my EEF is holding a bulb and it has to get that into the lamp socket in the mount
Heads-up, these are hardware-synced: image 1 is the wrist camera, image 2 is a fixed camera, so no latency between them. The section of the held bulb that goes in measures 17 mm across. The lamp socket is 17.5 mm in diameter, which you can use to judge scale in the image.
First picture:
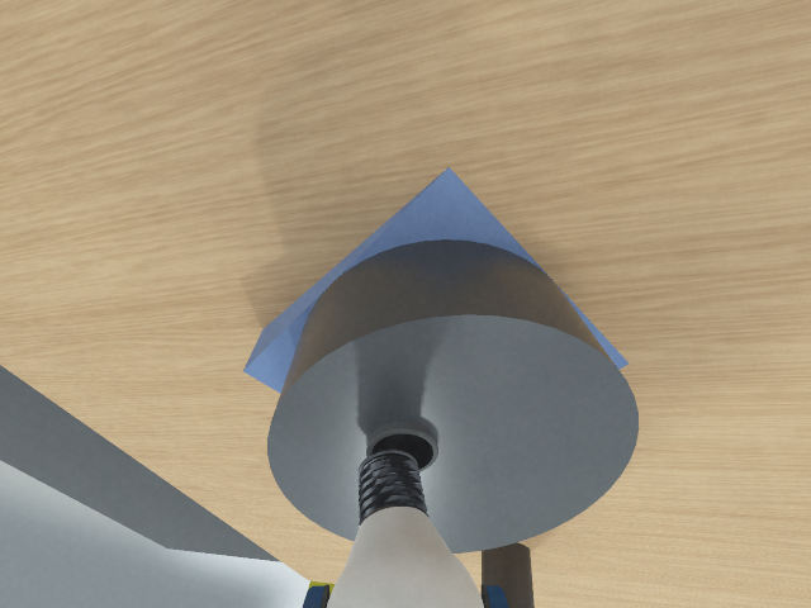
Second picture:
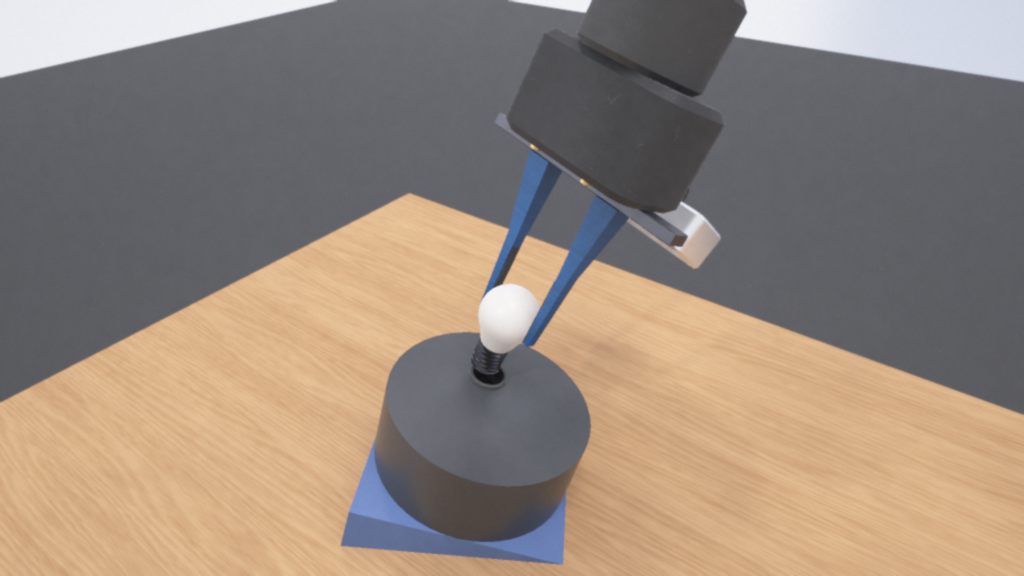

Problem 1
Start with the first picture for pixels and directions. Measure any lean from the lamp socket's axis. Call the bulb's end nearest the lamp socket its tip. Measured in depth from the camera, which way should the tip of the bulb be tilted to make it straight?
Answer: Toward the camera
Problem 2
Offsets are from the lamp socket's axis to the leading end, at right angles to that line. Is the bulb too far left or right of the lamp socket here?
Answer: left
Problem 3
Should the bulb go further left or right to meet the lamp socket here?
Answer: right
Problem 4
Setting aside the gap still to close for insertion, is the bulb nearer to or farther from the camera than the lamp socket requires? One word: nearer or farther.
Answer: farther
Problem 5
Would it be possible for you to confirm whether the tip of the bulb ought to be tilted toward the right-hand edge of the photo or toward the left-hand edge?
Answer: It ought to be tilted toward the right-hand edge.
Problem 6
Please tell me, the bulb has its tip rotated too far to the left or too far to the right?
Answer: Too far to the left.
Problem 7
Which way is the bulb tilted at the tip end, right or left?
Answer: Left
